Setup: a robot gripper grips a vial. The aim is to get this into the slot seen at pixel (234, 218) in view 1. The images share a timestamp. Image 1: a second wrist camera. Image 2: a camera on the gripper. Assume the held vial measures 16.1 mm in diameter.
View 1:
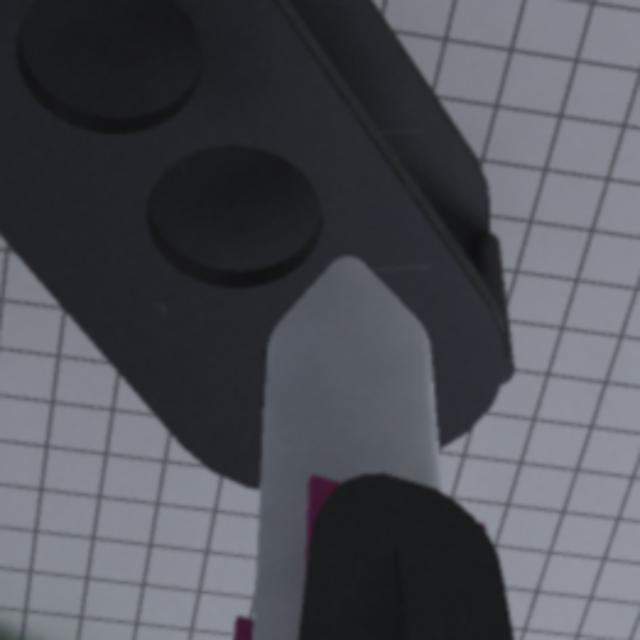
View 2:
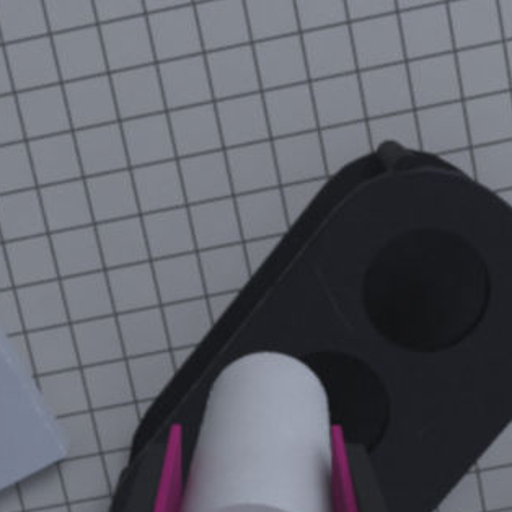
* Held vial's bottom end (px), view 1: (347, 272)
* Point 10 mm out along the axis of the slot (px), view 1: (229, 271)
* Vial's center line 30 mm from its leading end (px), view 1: (350, 464)
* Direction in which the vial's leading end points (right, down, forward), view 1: [-0.05, -0.47, 0.88]
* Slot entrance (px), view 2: (327, 411)
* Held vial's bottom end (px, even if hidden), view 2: (270, 379)
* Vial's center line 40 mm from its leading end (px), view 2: (260, 481)
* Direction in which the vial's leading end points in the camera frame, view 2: [0.06, -0.21, 0.98]
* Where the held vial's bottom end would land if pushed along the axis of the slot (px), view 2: (269, 349)
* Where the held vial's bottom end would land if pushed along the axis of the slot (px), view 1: (348, 182)
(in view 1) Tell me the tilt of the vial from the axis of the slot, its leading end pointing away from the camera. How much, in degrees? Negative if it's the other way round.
2
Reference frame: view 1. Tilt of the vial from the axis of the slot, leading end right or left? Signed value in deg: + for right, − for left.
-1
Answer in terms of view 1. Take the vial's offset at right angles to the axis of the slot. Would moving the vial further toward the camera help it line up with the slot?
No
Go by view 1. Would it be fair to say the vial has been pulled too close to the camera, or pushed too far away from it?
pulled
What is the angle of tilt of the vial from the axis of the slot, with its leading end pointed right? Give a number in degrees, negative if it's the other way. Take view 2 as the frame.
2
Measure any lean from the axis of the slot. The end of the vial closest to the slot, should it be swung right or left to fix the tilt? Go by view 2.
It should be swung left.
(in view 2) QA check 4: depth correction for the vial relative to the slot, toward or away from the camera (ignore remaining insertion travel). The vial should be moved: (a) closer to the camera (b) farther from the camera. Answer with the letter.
b
